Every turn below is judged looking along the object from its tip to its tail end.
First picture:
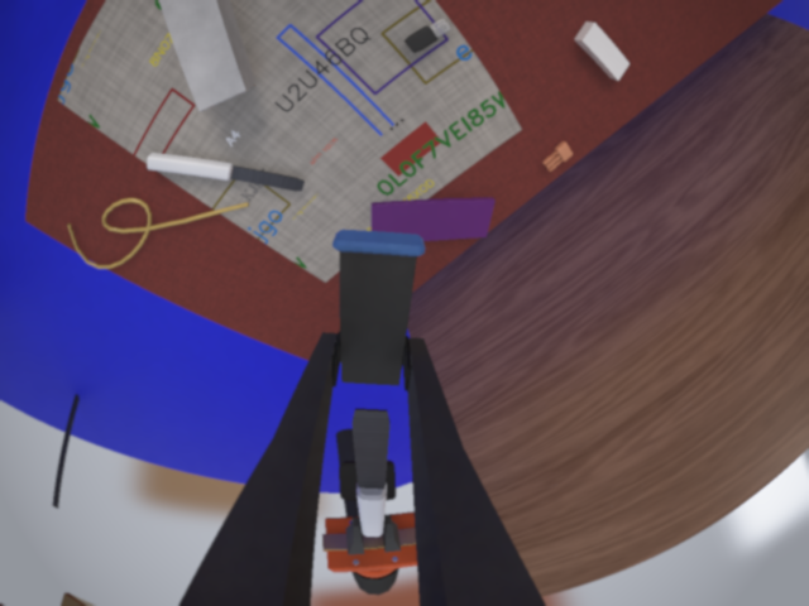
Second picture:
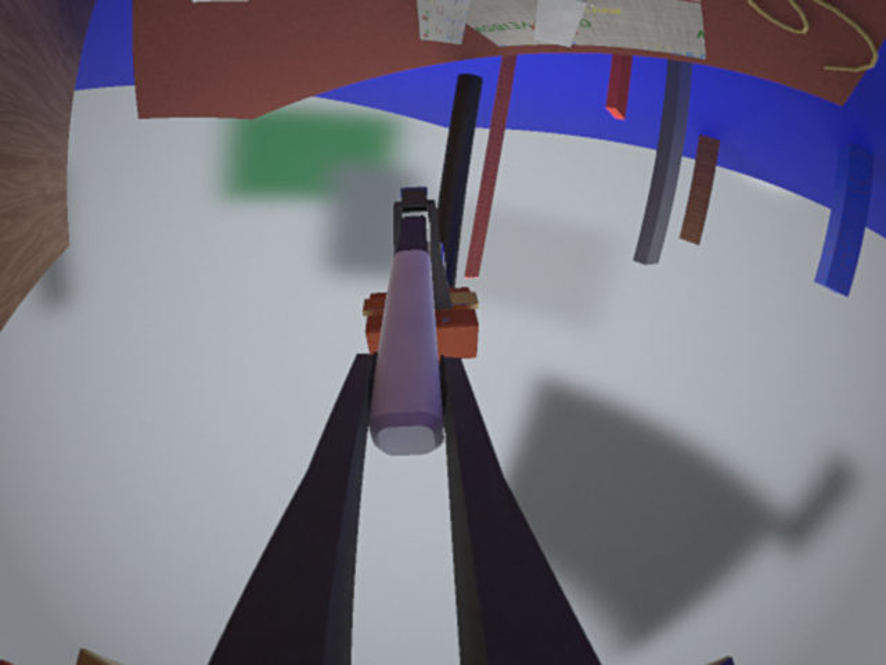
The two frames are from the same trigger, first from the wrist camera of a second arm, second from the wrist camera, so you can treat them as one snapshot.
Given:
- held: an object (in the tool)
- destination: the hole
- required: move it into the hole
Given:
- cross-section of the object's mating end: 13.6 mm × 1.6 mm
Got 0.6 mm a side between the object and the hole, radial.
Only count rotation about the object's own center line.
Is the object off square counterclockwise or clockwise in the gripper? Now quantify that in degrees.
7° clockwise
